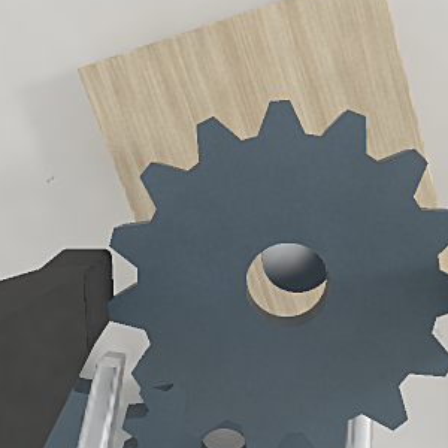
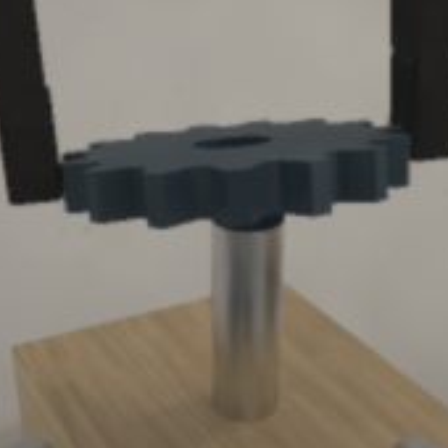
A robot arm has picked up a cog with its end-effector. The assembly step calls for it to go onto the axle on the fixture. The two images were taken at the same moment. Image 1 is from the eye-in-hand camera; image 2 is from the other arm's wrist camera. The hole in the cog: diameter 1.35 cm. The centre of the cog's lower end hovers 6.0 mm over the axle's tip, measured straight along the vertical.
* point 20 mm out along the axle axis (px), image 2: (249, 104)
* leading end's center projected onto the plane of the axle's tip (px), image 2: (235, 221)
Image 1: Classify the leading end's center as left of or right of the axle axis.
left
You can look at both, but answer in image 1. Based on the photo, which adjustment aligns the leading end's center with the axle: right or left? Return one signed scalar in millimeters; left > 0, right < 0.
-2.7
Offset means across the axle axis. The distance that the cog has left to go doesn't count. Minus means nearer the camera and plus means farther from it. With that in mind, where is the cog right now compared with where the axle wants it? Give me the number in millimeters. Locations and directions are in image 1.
+0.6 mm
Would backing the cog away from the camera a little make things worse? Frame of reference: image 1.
Yes
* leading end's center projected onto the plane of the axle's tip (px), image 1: (283, 265)
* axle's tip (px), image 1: (298, 258)
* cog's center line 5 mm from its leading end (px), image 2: (233, 159)
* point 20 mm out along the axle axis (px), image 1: (310, 302)
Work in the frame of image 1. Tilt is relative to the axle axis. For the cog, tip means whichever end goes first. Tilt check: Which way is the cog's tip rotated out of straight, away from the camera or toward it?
The tip is rotated 12° away from the camera.
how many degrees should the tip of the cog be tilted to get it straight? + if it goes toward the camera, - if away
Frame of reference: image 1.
+12°
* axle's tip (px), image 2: (247, 217)
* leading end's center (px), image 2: (235, 188)
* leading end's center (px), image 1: (286, 277)
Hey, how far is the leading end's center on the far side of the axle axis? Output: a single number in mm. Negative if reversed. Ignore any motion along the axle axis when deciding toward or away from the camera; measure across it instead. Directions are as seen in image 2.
-1.7
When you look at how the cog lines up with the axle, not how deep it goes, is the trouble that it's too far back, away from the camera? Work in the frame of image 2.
No
